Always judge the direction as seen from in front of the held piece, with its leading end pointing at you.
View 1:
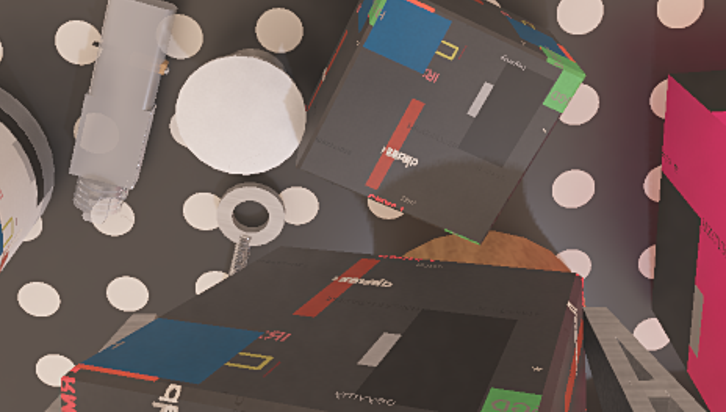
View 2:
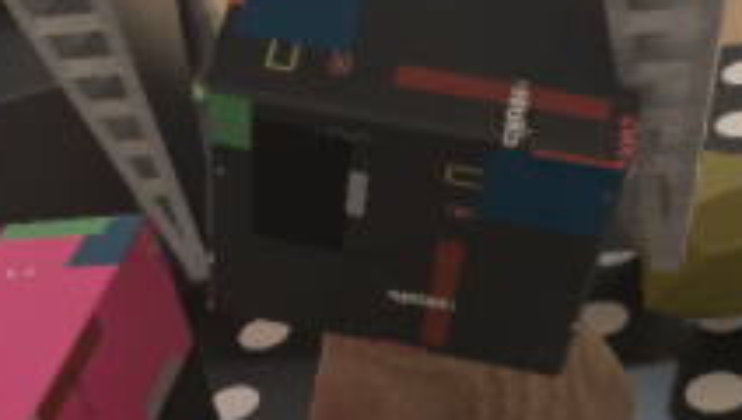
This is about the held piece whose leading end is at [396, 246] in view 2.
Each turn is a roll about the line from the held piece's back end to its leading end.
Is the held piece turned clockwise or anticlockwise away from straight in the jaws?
Clockwise
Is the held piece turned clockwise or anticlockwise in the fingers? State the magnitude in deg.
21° clockwise
